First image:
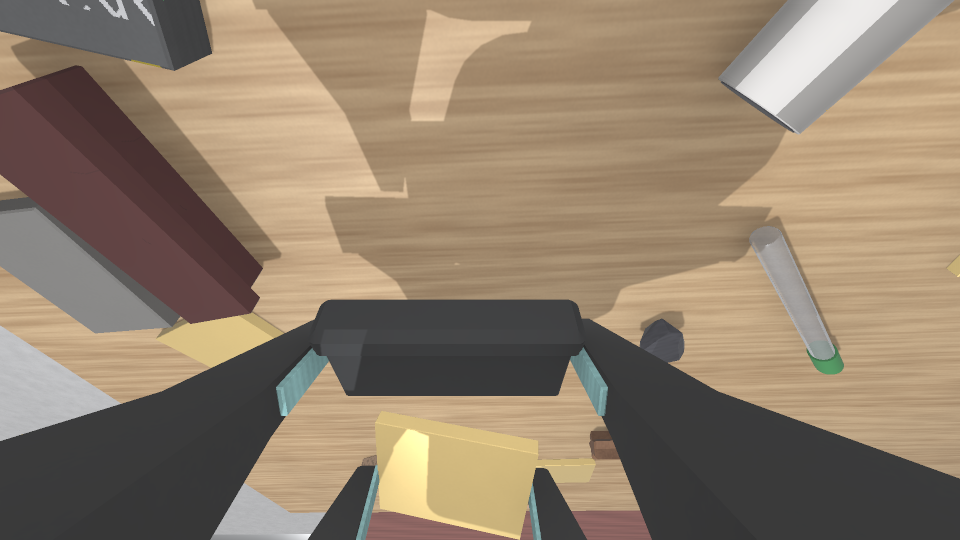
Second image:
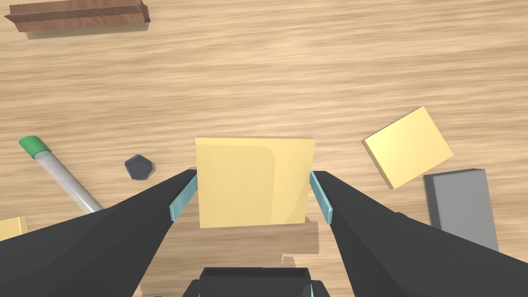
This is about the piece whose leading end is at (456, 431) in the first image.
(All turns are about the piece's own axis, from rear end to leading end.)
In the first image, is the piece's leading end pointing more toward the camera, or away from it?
toward
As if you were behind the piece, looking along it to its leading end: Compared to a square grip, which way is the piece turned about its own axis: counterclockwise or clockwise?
counterclockwise
